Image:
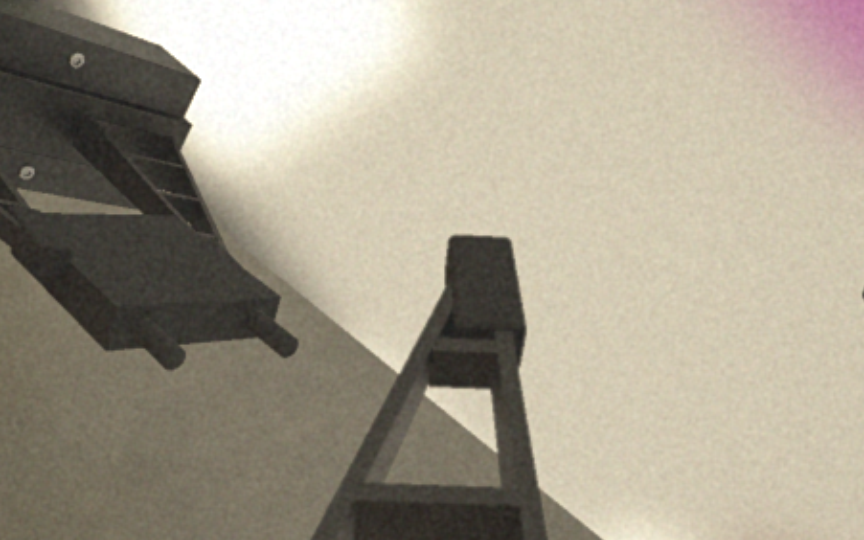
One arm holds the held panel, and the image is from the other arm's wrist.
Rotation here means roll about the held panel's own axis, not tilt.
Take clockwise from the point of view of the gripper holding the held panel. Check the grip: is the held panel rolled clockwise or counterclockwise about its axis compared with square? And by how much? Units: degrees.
clockwise, 9.2°
